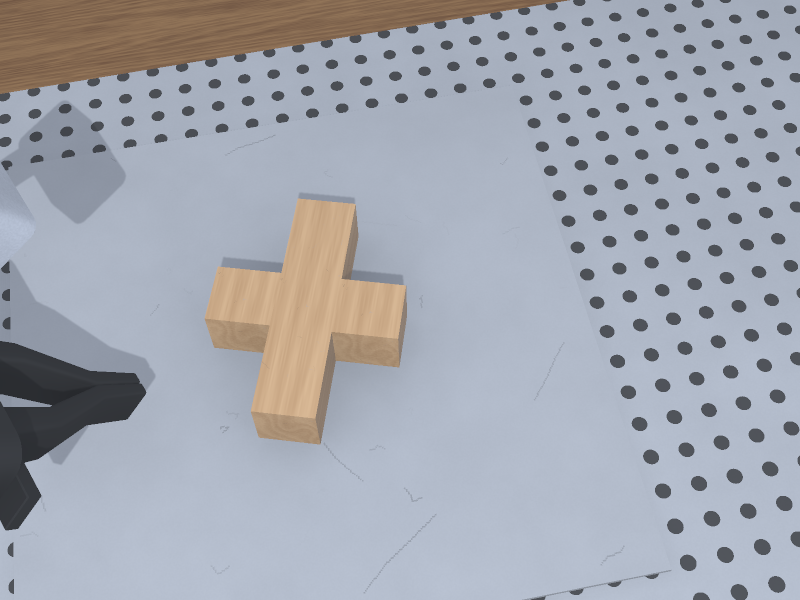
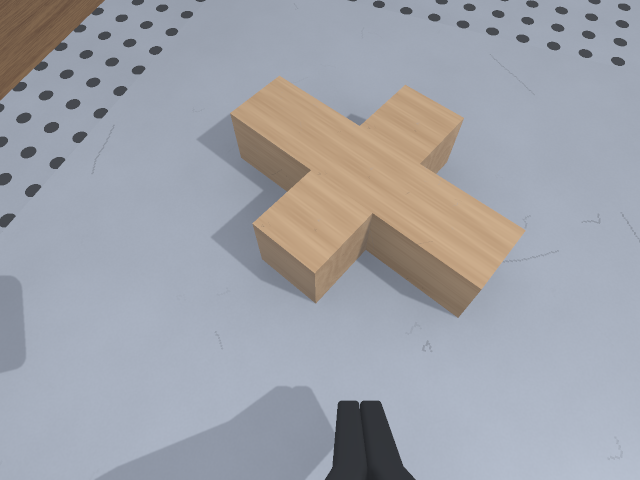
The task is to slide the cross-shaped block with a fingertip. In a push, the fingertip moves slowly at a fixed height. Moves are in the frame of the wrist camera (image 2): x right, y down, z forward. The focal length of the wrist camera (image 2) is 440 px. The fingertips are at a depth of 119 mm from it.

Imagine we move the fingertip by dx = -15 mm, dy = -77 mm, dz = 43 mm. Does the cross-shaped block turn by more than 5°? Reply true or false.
true

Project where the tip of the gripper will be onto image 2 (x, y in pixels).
(306, 169)

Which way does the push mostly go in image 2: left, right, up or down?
up

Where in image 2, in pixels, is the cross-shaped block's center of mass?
(362, 188)
